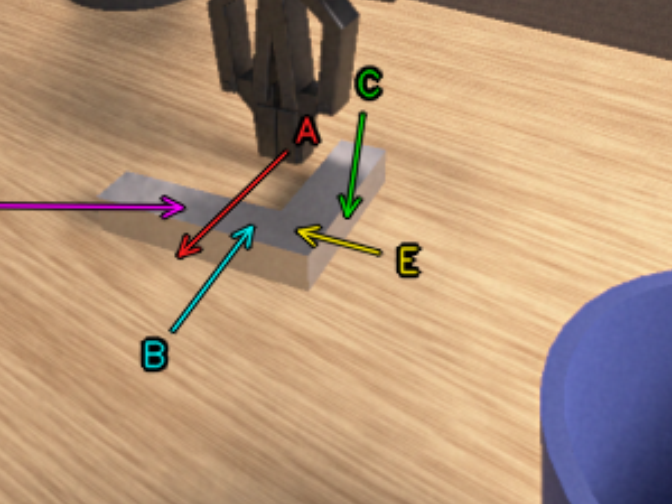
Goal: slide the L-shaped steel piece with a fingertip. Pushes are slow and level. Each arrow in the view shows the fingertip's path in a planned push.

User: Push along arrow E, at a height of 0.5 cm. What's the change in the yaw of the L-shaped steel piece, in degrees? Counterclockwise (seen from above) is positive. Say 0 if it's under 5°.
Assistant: 0
